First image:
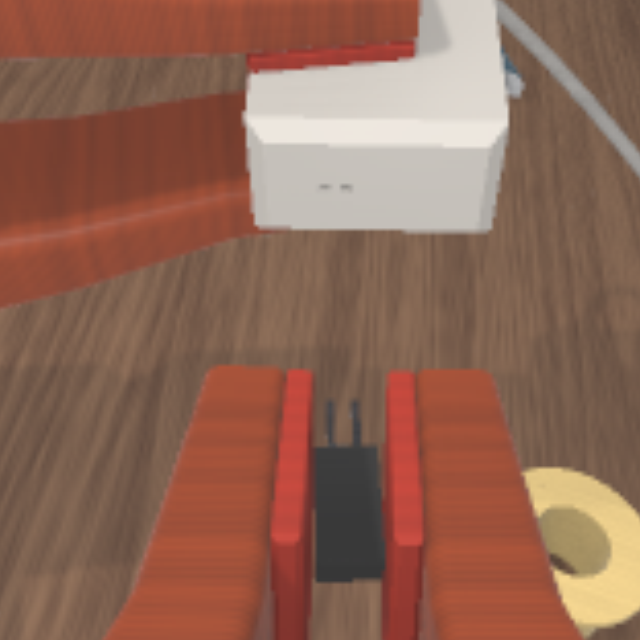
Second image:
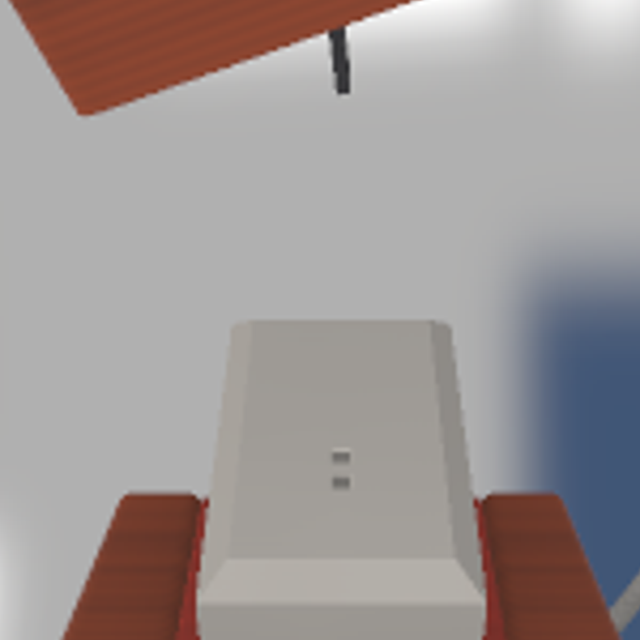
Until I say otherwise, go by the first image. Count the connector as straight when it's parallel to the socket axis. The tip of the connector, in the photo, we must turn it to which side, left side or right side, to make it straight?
right
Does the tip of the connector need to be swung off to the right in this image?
Yes.
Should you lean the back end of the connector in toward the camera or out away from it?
away
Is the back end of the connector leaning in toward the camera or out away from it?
toward
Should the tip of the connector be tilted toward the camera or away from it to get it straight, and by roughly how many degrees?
Toward the camera, 7°
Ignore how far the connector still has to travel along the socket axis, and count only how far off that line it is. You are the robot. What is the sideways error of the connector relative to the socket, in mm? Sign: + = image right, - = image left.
+1.5 mm
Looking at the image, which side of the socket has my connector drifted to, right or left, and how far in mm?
Right, 1.5 mm
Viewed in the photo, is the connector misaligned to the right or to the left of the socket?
Right
